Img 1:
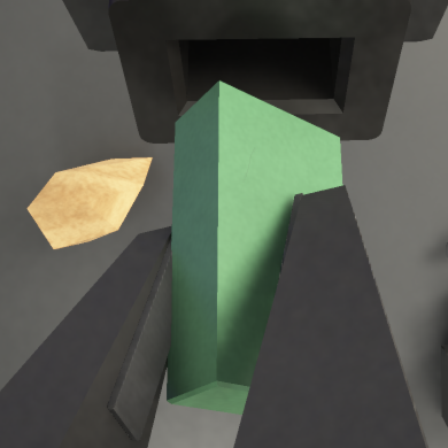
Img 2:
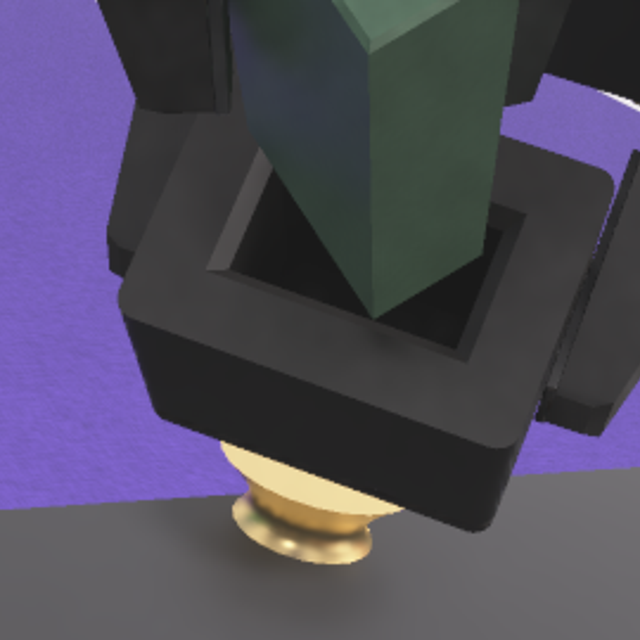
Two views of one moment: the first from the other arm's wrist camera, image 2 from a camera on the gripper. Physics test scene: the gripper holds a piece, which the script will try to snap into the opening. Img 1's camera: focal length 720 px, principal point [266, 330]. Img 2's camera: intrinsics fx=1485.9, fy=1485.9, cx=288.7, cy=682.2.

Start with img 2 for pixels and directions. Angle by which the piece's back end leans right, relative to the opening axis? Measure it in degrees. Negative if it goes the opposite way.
-1.4
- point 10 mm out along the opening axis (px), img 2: [367, 179]
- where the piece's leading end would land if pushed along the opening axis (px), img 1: [258, 79]
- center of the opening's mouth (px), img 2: [366, 242]
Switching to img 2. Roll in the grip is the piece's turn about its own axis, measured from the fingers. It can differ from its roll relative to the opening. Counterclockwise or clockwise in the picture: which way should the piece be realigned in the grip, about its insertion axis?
clockwise
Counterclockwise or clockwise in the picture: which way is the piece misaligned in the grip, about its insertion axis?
counterclockwise
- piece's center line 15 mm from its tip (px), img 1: [260, 232]
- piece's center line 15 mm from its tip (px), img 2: [360, 88]
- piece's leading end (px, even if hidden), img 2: [363, 193]
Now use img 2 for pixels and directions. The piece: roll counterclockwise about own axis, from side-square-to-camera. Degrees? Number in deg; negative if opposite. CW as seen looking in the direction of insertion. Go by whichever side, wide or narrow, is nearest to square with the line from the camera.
30.1
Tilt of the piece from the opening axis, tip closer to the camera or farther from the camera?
farther
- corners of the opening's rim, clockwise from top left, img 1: [178, 48], [342, 46], [334, 107], [187, 109]
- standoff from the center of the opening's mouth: 7.7 mm
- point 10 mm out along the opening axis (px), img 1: [262, 141]
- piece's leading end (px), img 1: [259, 127]
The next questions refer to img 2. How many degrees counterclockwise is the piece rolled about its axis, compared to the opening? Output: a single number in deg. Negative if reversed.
-37.2
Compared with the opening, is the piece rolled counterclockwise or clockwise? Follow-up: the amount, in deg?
37.2° clockwise
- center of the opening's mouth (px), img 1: [260, 79]
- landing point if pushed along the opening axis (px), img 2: [362, 241]
